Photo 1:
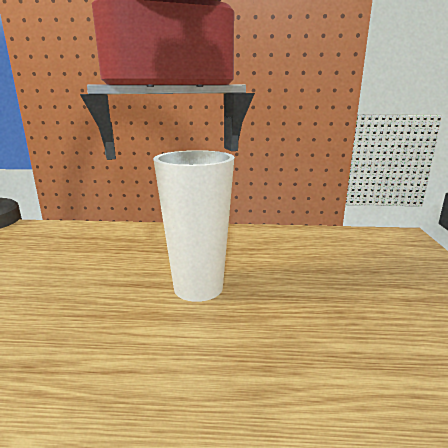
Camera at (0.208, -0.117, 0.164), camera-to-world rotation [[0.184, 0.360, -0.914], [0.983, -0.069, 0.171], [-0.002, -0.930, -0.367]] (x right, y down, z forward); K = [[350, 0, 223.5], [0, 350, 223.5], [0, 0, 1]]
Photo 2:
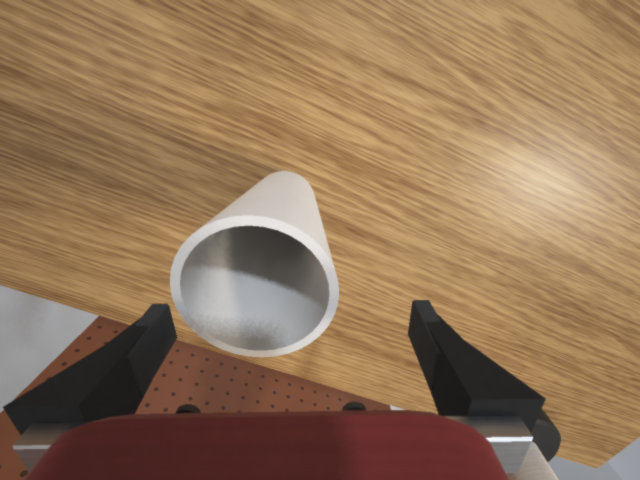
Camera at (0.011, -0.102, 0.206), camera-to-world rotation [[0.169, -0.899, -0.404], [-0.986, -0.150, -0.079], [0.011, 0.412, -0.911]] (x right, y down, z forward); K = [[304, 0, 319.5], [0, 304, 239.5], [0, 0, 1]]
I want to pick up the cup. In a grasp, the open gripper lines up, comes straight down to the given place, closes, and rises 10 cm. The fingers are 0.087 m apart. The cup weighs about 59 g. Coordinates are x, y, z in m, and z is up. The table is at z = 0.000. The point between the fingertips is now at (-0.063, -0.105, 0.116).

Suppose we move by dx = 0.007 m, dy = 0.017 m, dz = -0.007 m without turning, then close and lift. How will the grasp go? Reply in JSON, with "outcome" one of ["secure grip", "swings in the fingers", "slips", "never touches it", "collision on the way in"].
{"outcome": "secure grip"}

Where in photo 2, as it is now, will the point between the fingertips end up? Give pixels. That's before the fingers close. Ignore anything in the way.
(249, 288)
